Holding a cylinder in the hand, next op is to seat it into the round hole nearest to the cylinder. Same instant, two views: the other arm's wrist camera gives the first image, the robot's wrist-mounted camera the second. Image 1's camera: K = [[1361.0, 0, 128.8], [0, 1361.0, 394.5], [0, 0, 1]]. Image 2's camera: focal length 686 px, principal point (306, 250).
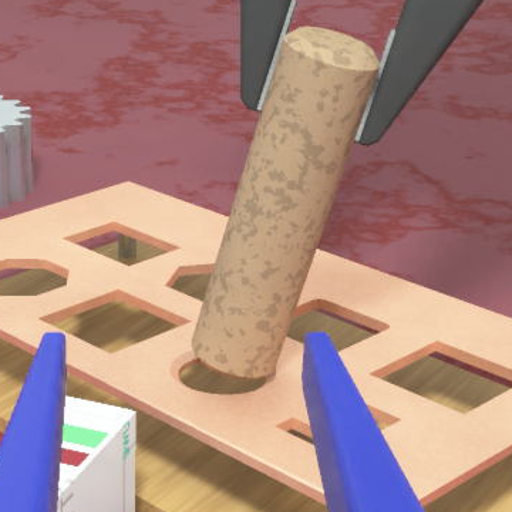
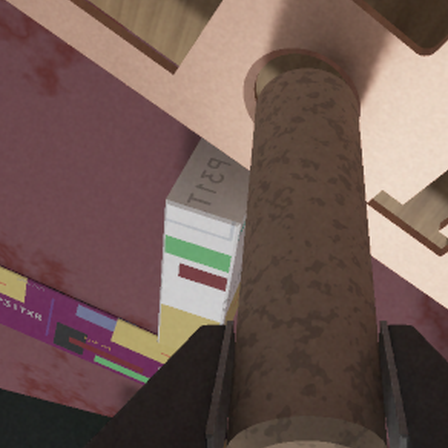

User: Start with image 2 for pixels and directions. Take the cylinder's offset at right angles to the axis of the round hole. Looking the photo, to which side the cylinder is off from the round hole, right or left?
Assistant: Right

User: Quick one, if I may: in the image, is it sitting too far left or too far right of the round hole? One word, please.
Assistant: right

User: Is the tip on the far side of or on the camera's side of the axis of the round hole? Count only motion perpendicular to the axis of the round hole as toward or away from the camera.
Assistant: camera's side

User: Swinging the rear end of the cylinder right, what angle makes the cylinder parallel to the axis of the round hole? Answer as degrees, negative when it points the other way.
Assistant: -13

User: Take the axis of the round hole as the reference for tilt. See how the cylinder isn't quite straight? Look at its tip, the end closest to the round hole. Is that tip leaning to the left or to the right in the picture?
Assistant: Left

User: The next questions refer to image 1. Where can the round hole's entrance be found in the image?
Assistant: (222, 369)

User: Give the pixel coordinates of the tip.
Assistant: (231, 360)

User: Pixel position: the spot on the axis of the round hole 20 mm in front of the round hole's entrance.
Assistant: (226, 272)

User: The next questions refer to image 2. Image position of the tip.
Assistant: (306, 107)

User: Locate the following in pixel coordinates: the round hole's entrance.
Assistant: (301, 103)

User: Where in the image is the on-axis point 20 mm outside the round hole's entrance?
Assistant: (267, 178)

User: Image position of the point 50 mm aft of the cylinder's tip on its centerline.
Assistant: (306, 362)

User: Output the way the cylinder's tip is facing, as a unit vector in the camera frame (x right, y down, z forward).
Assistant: [0.00, -0.73, 0.68]

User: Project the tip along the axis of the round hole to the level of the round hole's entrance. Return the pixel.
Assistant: (309, 101)

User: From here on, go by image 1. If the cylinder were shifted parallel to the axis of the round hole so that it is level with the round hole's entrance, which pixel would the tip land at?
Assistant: (230, 368)
